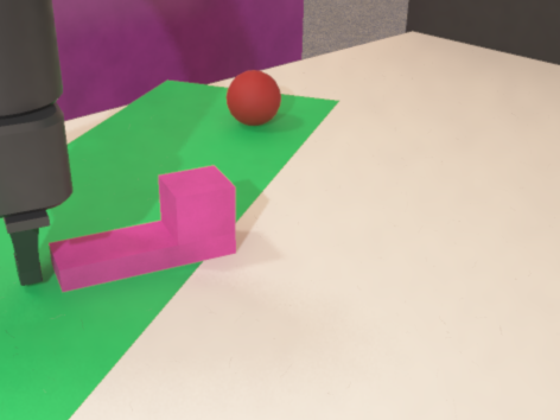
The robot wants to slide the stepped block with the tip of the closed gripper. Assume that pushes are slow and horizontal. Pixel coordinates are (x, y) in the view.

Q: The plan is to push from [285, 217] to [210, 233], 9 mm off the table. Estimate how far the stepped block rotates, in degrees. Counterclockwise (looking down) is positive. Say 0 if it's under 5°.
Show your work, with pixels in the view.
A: In the view, it goes mostly left.
The center of mass is at [166, 229]. Projected to the push's height, it's at [167, 242].
The push's line passes through the center of mass.
Pushing left, through the center of mass, slides it with almost no turn.
Answer: 0
